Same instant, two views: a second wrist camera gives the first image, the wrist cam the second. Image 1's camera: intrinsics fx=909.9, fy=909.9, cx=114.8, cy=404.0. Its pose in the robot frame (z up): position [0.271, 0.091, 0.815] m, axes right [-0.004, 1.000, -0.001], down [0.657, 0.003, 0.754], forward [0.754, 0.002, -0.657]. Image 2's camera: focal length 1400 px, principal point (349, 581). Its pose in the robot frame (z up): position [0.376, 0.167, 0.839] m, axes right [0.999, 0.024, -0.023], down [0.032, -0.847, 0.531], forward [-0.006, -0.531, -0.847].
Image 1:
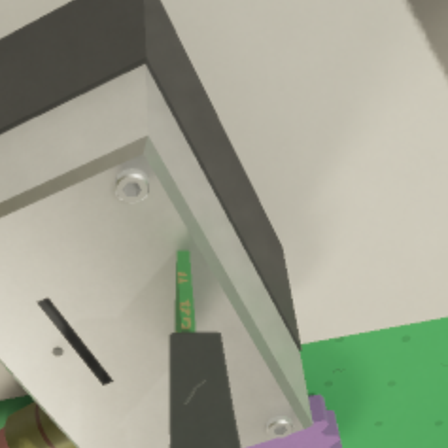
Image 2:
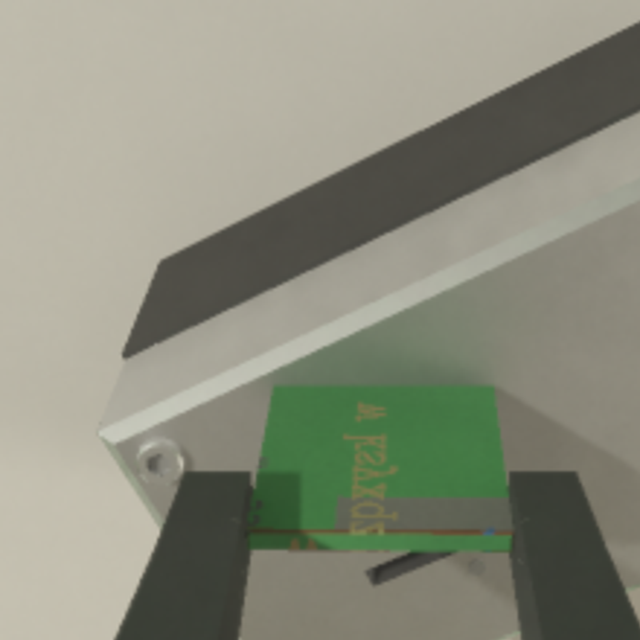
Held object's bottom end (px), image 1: (181, 304)
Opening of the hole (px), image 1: (77, 343)
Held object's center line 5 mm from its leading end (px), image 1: (182, 324)
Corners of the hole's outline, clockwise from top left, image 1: (35, 302), (48, 297), (114, 381), (102, 385)
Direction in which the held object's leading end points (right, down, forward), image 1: [0.00, -0.75, 0.66]
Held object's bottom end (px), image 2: (383, 393)
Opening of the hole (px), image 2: (462, 540)
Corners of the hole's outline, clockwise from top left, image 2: (364, 571), (556, 491), (564, 508), (373, 587)
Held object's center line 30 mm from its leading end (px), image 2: (379, 531)
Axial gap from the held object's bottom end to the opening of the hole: 0.3 mm
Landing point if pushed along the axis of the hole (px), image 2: (383, 392)
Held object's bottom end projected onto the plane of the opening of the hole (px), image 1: (181, 303)

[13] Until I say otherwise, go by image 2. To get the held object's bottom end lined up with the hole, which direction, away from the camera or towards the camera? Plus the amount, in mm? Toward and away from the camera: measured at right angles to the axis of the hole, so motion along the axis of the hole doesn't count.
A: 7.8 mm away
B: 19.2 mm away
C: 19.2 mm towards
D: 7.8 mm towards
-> B

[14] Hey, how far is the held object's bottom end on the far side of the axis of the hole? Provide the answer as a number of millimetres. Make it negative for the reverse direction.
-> -19.2

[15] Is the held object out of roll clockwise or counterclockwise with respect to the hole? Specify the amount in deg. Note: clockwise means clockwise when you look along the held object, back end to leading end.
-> Clockwise, 26°

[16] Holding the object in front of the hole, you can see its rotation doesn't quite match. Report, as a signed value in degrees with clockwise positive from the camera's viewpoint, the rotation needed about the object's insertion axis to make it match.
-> -26 degrees

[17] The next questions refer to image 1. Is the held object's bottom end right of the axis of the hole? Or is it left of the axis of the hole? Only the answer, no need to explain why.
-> Right

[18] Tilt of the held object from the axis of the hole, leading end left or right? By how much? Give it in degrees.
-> 0°
